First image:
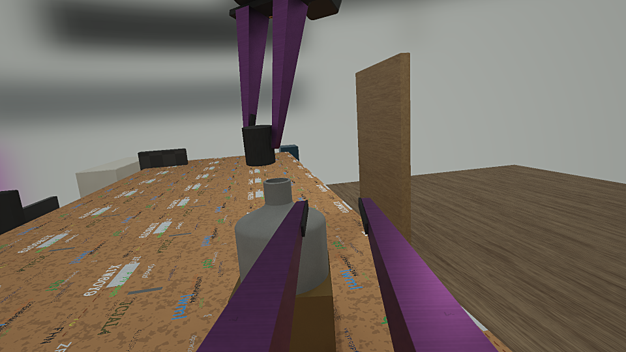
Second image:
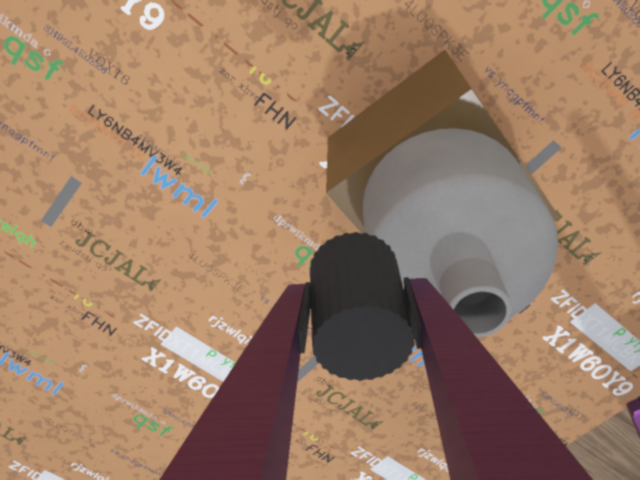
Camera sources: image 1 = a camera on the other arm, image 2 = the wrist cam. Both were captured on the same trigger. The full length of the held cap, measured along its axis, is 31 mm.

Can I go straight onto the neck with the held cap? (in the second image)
Not yet. Swing the held cap's tail end 2° left and 5° toward the camera, pivoting on its leading end. Shift the held cap 34.6 mm right and 31.0 mm away from the camera. Then guide it straight on.
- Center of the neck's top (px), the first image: x=276, y=180
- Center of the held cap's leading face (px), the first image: x=261, y=162
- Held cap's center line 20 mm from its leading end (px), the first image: x=258, y=140
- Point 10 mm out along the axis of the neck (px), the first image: x=275, y=167
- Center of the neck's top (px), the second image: x=479, y=313
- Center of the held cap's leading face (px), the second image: x=353, y=268
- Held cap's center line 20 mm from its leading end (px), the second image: x=359, y=314
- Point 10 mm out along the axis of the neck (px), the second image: x=486, y=333
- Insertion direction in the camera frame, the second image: [0.03, -0.51, 0.86]
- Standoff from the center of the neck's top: 7.9 mm
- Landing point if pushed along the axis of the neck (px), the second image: x=352, y=253
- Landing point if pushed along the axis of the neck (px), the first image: x=261, y=171
